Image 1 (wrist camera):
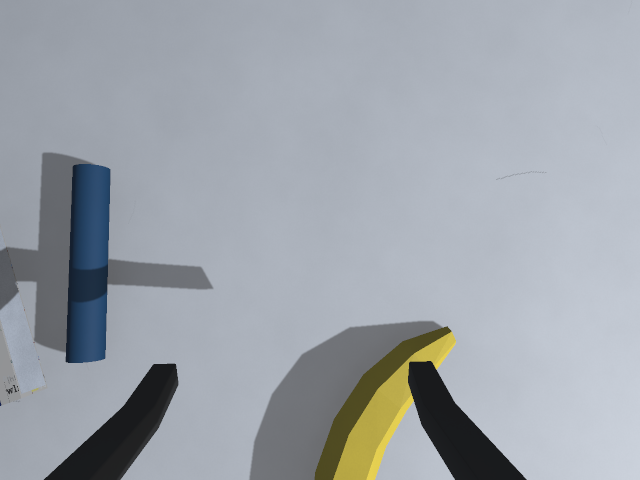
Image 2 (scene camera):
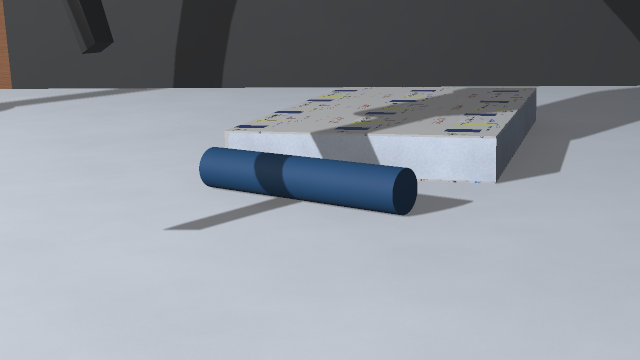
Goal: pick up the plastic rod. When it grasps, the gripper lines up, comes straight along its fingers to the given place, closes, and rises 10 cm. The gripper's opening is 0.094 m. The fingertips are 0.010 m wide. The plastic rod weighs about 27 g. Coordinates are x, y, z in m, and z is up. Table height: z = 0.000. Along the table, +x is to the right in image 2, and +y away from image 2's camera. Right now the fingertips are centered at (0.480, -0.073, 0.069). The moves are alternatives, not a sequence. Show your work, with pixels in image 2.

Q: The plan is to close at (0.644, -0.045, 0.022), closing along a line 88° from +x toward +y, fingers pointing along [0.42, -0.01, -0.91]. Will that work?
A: Open fingertips: (451, 185) and (426, 139)
Their height above the table: 0.022 m
Way in: clear.
Between the pads: nothing. They close 0.006 m to the side of it.
Answer: No.

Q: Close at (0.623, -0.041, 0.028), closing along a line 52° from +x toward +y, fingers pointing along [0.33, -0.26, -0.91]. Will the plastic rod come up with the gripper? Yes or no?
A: Open fingertips: (306, 166) and (441, 129)
Their height above the table: 0.028 m
Way in: clear.
Between the pads: nothing. They close 0.007 m short of it.
Answer: No
